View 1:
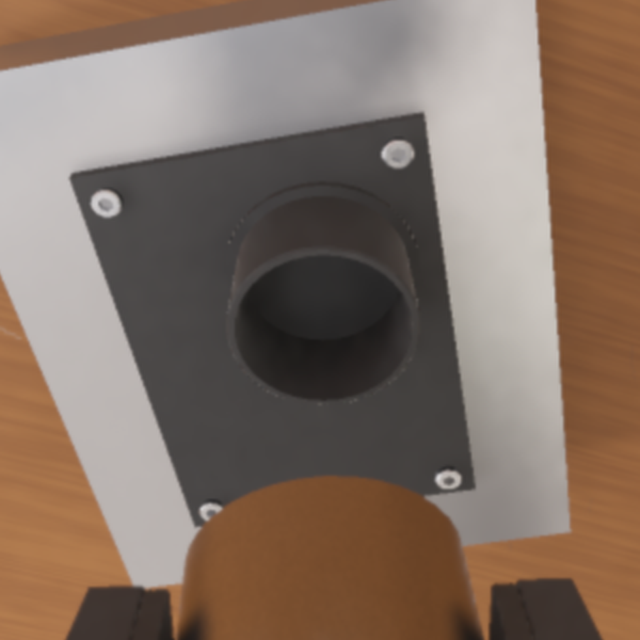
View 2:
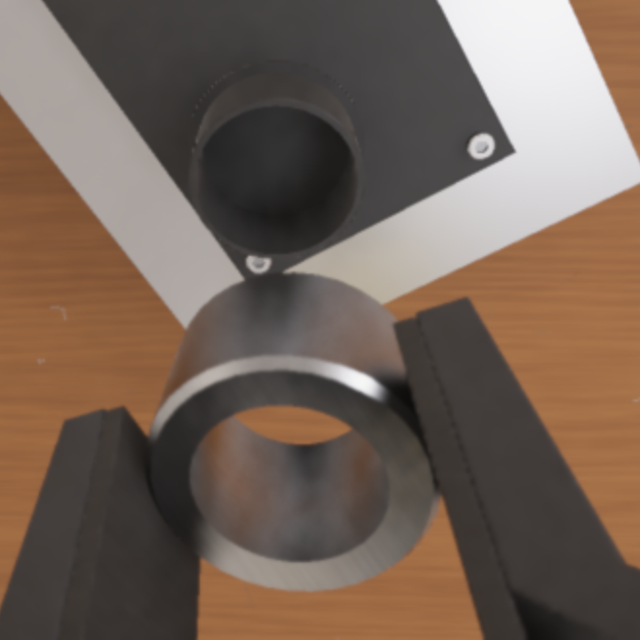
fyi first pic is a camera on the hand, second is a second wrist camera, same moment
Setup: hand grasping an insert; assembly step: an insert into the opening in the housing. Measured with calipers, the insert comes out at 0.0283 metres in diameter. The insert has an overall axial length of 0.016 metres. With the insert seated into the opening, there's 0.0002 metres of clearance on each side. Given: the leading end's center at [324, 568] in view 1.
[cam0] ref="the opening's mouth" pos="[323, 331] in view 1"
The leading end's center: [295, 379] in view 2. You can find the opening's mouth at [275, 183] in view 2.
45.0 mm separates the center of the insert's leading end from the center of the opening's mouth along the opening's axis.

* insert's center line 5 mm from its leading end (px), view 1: [327, 620]
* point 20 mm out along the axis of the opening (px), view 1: [324, 424]
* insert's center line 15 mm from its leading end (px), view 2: [288, 477]
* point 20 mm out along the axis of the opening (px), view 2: [276, 239]
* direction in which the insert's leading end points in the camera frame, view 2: [0.13, -0.34, 0.93]
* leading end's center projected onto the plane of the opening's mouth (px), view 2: [288, 208]
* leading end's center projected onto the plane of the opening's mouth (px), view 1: [321, 304]
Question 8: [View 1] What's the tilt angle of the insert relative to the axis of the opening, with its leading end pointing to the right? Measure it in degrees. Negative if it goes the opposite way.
-3
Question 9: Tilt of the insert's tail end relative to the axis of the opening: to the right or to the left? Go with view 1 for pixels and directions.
right
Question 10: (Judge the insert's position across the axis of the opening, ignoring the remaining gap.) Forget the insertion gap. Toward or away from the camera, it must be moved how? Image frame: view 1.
Away from the camera
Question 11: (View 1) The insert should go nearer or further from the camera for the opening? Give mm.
Further, 5.3 mm.
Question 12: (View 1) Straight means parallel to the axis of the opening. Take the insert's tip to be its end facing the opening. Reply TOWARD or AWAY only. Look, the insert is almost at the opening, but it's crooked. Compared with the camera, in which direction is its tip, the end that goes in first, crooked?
TOWARD
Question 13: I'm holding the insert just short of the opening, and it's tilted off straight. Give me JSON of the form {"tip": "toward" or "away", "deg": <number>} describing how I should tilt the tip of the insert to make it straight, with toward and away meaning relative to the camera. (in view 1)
{"tip": "away", "deg": 5}
